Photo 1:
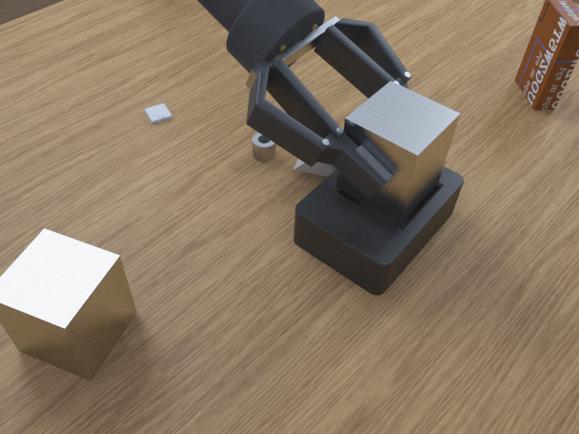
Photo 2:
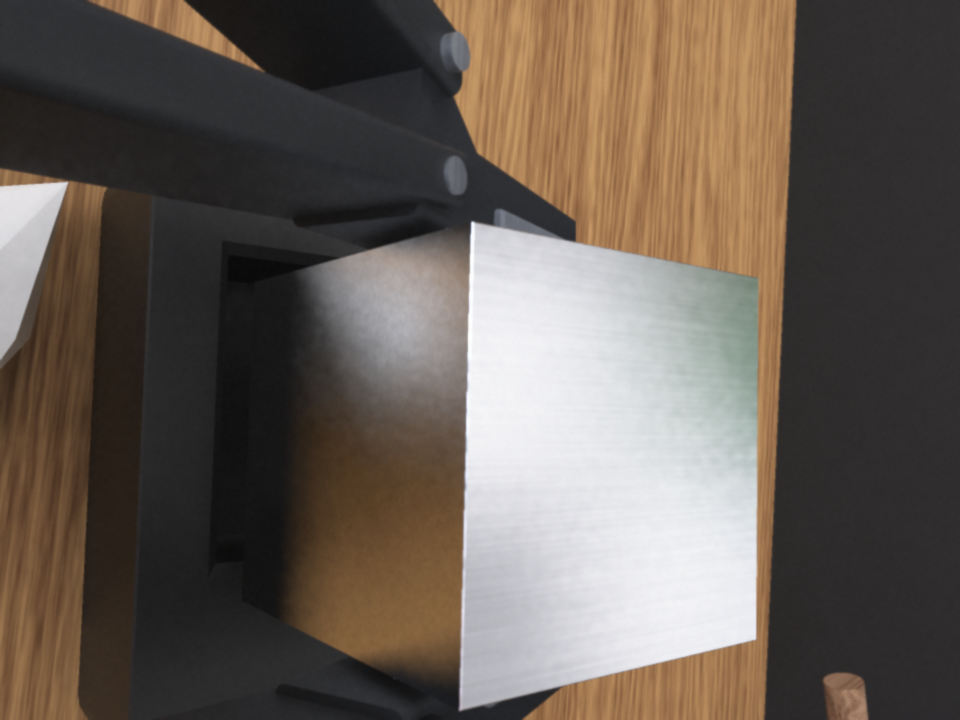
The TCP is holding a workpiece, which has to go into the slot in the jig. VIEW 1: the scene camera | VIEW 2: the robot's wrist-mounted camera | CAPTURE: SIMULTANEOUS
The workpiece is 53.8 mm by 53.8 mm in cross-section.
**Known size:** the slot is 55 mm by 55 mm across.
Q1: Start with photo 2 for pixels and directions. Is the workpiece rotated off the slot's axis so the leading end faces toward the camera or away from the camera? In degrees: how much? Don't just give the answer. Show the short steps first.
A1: If it were straight, the workpiece would be seen about 31° from end-on
It's seen about 31° from end-on
Its back end leans 31 - 31 = 0°
Final answer: 0°
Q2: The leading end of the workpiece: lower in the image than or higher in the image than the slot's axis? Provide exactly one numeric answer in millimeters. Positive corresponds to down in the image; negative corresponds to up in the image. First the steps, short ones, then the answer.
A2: Leading end at (384, 440), slot at (363, 410)
Gap along the axis ≈ 7.7 mm
Pushed straight in, it lands at (364, 438)
Its miss has a component of 27.4 px down in the image
Scale that way ≈ 5.11 px/mm
Offset = 27.4 / 5.11 = 5.4 mm
Final answer: 5.4
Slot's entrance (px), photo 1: (389, 187)
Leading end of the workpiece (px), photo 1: (387, 184)
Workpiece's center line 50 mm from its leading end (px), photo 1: (399, 130)
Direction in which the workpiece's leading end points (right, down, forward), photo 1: [-0.03, 0.66, 0.75]
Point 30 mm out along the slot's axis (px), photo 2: (451, 413)
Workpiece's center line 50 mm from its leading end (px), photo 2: (566, 454)
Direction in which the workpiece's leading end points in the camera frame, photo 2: [-0.61, 0.03, 0.79]
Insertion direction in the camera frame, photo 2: [-0.61, 0.03, 0.79]
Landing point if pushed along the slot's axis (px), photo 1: (386, 191)
